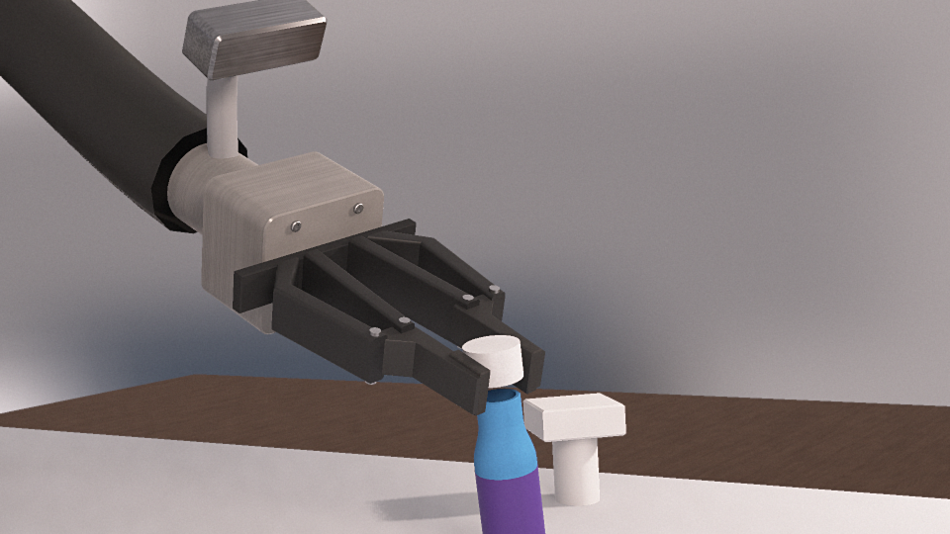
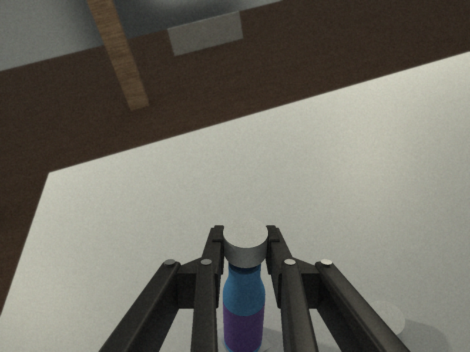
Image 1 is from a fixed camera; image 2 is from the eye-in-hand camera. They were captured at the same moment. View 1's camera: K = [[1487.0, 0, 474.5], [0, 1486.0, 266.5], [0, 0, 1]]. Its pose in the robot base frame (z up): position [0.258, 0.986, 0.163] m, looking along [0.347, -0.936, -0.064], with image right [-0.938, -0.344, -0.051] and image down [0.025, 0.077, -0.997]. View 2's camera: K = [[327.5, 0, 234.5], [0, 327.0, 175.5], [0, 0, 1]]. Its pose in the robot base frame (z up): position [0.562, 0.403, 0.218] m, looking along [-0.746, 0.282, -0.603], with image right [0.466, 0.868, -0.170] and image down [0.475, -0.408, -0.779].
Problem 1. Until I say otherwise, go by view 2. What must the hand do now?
It's lined up and straight, so slide it straight on.
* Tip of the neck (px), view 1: (497, 395)
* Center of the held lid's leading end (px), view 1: (495, 378)
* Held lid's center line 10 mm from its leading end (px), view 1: (492, 354)
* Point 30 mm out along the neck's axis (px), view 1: (488, 323)
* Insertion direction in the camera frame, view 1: [0.12, 0.96, 0.24]
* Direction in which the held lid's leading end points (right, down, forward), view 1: [0.11, 0.96, 0.24]
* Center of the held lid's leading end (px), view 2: (245, 251)
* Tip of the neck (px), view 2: (244, 261)
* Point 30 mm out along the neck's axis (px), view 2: (245, 218)
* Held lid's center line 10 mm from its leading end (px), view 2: (245, 237)
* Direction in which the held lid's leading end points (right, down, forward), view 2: [0.00, 0.84, 0.54]
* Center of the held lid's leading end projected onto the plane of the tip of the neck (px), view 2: (244, 261)
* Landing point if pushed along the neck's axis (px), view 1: (497, 395)

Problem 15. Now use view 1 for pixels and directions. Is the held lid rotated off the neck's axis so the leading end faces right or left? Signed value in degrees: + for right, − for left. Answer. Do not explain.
0
